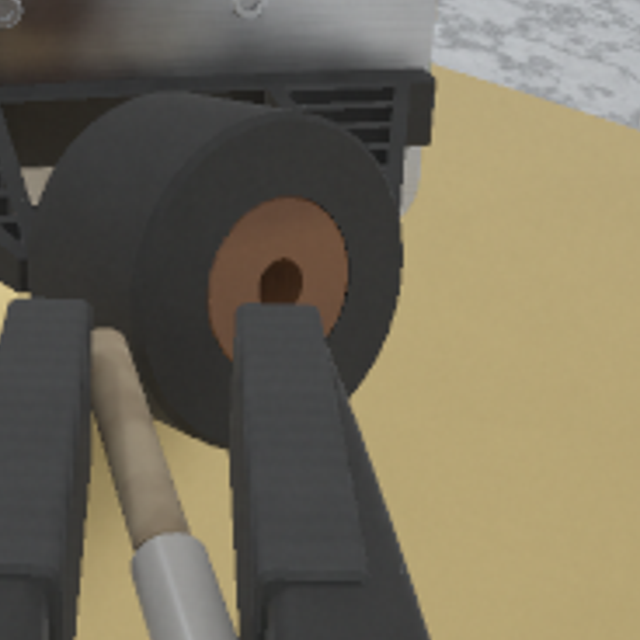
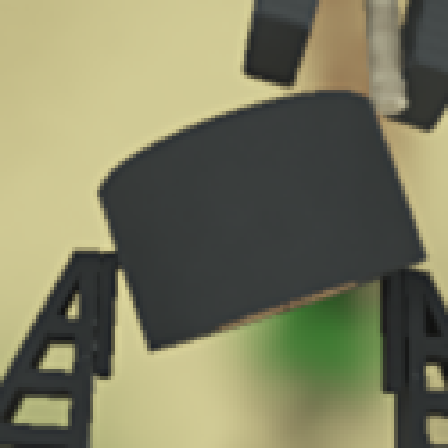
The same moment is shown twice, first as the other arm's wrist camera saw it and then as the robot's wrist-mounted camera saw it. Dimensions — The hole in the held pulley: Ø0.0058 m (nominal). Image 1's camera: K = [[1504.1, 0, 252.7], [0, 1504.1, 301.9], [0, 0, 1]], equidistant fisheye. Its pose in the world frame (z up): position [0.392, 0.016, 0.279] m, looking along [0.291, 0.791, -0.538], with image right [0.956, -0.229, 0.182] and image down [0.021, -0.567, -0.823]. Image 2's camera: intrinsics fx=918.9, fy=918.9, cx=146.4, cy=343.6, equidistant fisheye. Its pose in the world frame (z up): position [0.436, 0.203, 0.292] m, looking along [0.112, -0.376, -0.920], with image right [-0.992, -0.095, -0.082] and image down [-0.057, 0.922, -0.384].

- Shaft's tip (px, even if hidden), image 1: (100, 345)
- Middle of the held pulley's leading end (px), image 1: (280, 285)
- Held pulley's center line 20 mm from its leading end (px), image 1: (169, 250)
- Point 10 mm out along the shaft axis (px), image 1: (83, 291)
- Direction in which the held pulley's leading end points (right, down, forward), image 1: [0.61, 0.21, -0.76]
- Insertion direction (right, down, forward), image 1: [0.25, 0.52, -0.82]
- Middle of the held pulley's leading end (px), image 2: (233, 145)
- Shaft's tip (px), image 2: (388, 108)
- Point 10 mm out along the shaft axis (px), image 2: (392, 174)
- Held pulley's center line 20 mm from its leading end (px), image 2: (286, 299)
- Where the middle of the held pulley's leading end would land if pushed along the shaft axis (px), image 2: (235, 91)
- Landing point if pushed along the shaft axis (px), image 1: (303, 328)
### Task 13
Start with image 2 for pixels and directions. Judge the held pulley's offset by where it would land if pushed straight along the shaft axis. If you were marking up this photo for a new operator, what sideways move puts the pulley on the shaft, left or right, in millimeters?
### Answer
Right, 19.7 mm
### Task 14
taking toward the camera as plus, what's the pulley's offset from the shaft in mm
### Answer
+3.6 mm
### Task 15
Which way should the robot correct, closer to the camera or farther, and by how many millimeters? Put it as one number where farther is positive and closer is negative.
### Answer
+3.6 mm
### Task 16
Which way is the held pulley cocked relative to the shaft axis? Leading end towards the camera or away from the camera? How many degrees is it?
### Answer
Towards, 20 deg
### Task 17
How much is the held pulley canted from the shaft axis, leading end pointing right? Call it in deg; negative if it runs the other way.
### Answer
-19
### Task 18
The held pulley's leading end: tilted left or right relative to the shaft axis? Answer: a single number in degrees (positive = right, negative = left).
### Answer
-19
